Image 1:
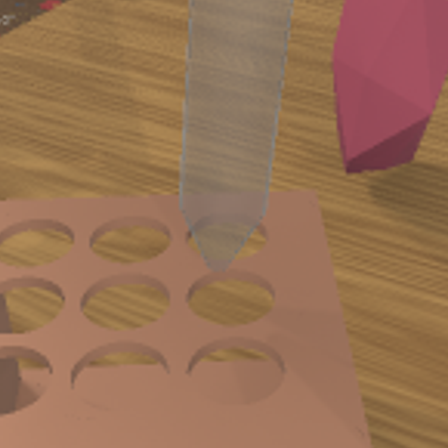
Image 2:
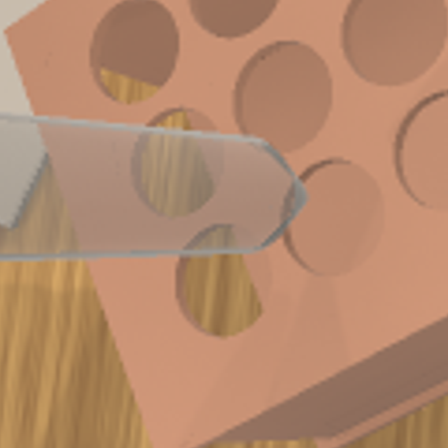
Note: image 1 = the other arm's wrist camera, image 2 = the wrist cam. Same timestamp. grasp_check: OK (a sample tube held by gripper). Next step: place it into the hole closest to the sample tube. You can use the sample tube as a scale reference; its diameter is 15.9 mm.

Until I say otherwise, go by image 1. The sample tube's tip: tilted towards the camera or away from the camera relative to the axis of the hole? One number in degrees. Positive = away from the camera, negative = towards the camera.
3
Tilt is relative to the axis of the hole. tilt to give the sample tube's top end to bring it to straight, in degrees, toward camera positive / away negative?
-3°
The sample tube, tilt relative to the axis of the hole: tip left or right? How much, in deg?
Left, 5°
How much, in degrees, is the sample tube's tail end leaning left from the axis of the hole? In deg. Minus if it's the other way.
-5
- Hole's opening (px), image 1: [231, 296]
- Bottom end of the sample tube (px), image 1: [217, 264]
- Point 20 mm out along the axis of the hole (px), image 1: [230, 211]
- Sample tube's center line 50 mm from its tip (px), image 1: [239, 22]
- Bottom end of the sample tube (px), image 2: [295, 196]
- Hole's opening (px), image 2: [331, 217]
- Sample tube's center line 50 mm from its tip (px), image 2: [79, 189]
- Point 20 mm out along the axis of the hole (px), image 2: [263, 201]
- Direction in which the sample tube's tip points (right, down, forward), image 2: [0.47, 0.00, 0.88]
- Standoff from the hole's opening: 8.3 mm
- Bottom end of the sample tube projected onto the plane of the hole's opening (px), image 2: [322, 203]
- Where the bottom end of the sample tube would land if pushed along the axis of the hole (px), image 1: [218, 298]
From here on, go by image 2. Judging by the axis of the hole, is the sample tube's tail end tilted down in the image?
Yes
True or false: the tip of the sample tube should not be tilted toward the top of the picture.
True
